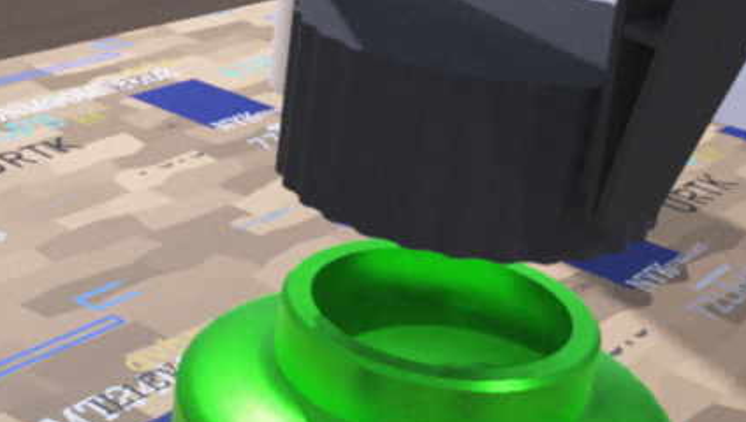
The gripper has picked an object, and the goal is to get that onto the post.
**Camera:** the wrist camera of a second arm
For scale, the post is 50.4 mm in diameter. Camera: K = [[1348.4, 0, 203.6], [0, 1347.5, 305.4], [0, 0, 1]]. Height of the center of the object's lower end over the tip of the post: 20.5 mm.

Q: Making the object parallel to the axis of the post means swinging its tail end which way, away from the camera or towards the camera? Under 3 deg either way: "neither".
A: neither
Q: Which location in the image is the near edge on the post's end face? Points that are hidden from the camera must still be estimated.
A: (427, 375)
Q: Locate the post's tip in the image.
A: (440, 302)
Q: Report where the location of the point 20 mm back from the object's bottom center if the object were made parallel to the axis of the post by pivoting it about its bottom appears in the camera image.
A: (486, 54)
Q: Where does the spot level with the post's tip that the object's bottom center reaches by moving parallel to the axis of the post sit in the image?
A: (440, 303)
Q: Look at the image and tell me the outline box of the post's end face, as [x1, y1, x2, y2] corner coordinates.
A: [289, 238, 595, 381]
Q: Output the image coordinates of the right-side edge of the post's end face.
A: (596, 330)
